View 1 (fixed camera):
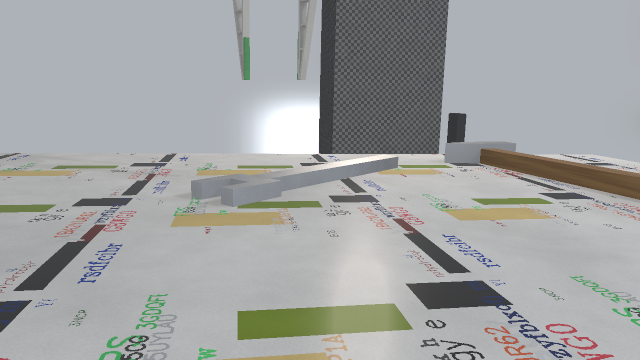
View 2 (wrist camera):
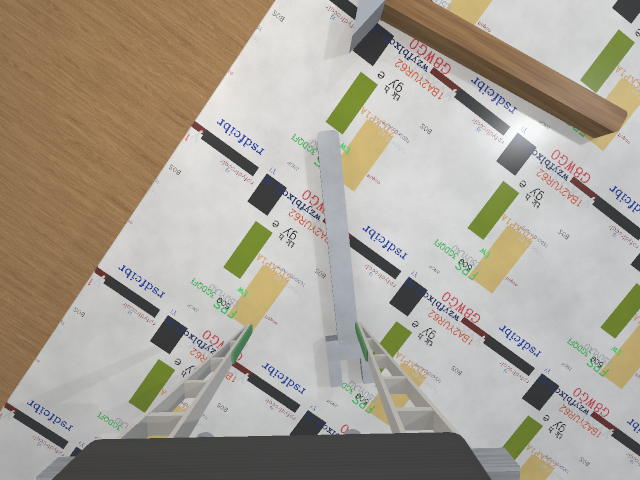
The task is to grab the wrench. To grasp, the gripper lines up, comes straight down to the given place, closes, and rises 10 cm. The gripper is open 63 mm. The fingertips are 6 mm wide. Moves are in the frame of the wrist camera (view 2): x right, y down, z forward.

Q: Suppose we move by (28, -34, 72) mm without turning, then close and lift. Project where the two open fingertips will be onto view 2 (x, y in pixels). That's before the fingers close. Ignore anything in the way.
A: (305, 262) and (375, 261)

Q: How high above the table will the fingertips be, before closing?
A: 5 mm

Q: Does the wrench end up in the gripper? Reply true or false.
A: true

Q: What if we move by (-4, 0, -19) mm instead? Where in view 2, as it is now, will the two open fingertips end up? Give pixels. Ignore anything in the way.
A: (235, 341) and (352, 339)

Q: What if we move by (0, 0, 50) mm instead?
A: (268, 307) and (346, 305)

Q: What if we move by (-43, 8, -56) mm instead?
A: (104, 398) and (265, 395)

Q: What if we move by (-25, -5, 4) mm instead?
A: (214, 318) and (314, 316)

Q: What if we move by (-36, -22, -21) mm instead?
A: (173, 301) and (292, 299)

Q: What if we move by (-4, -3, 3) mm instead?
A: (247, 322) and (347, 320)

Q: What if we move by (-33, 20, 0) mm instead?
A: (198, 361) and (301, 359)

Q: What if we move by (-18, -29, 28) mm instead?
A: (237, 274) and (324, 273)
